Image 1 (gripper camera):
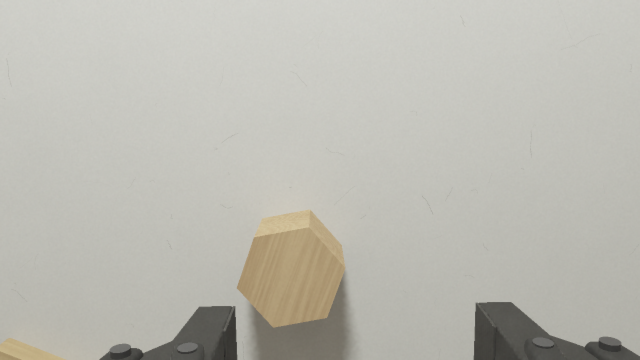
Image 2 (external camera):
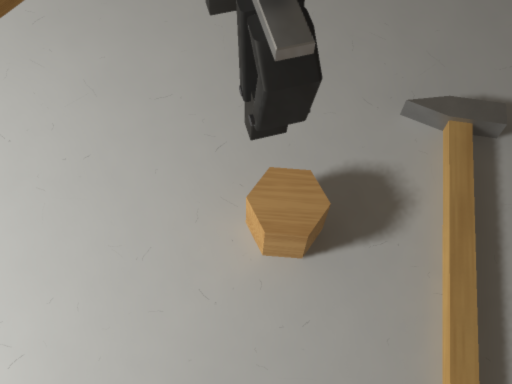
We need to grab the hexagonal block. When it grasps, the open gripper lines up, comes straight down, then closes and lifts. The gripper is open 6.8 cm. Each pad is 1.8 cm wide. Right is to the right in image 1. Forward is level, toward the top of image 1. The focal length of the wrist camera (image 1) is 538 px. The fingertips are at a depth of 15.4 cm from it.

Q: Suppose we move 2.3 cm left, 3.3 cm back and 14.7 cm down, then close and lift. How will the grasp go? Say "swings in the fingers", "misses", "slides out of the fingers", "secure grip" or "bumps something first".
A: secure grip

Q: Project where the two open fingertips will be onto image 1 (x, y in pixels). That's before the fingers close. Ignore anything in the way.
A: [236, 274] and [356, 272]
